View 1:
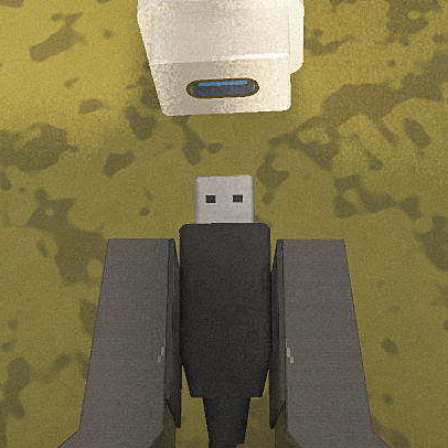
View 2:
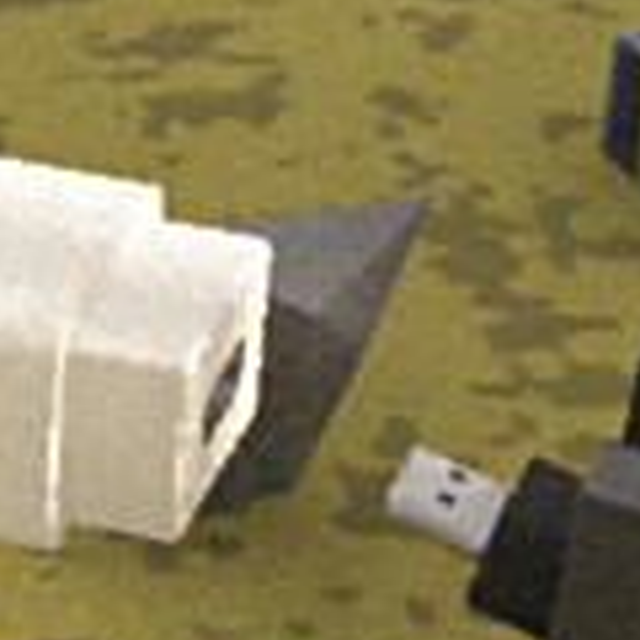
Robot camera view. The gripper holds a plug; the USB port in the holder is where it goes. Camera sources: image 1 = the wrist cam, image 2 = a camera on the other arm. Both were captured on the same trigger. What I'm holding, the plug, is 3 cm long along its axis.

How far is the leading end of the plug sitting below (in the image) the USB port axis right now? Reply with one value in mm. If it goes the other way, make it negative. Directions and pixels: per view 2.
3.4

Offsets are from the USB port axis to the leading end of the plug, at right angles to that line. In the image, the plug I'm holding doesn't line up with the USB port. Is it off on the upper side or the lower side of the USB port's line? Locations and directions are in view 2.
lower

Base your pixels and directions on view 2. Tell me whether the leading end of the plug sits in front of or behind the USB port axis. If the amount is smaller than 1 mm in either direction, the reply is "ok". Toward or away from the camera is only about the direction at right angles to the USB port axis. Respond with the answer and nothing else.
behind

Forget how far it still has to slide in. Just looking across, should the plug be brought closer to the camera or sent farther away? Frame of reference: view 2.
closer

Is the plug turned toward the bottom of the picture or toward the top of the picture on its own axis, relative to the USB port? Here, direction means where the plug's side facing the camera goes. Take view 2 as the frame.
up

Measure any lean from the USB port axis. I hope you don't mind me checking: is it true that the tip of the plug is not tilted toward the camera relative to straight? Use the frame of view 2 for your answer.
No

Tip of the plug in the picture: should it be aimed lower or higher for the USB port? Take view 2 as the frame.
lower

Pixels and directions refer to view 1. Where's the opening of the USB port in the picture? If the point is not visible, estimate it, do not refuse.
(222, 88)

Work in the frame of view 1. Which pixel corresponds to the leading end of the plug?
(224, 177)

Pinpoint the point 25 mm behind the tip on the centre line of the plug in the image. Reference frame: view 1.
(226, 361)

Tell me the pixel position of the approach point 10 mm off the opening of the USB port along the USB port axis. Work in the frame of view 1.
(222, 150)

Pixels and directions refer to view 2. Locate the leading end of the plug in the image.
(396, 481)

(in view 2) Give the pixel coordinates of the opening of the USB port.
(224, 391)

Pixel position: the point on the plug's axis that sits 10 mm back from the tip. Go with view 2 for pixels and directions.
(539, 547)

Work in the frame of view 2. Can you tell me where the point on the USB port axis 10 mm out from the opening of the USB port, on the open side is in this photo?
(376, 421)

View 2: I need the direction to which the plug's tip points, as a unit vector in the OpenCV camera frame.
[-0.90, -0.43, 0.07]

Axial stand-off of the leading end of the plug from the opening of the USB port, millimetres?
11.8 mm

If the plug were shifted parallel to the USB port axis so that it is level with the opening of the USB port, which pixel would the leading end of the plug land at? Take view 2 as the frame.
(218, 445)

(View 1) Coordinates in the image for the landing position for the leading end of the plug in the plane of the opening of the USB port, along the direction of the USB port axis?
(224, 104)

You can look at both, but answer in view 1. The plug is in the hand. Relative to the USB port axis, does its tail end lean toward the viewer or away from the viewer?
away

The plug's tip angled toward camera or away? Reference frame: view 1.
toward
